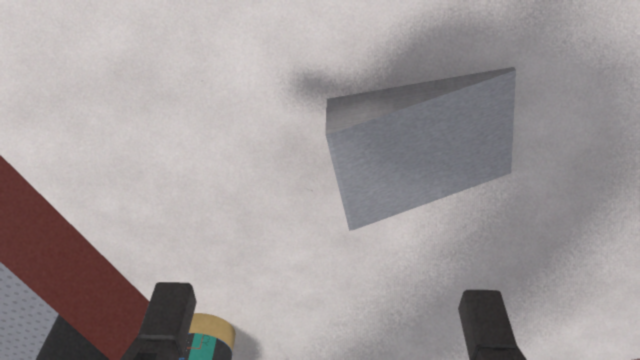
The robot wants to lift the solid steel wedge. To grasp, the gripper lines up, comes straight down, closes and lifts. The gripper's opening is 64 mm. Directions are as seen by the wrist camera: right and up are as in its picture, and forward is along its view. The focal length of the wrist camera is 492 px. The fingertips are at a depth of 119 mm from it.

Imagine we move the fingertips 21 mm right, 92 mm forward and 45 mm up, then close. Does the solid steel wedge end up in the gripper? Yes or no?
No
